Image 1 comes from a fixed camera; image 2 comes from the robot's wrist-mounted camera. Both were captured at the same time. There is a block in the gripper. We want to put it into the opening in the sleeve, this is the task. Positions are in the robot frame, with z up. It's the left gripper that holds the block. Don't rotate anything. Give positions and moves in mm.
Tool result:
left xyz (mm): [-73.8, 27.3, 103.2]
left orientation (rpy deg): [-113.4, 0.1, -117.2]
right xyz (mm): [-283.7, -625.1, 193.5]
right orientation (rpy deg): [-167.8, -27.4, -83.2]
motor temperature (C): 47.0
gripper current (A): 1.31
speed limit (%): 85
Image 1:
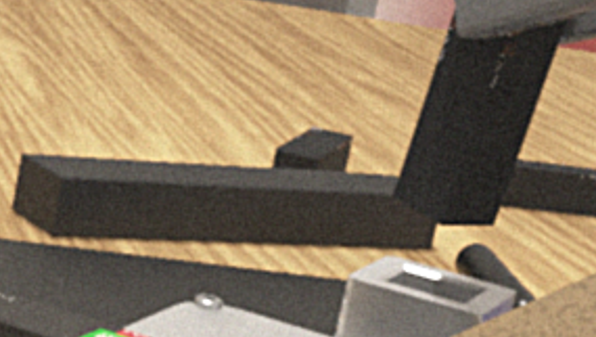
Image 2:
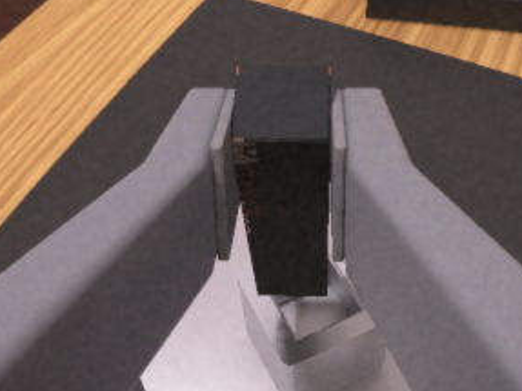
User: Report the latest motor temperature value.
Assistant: 47.0 C
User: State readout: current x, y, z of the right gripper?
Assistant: [-283.7, -625.1, 193.5]
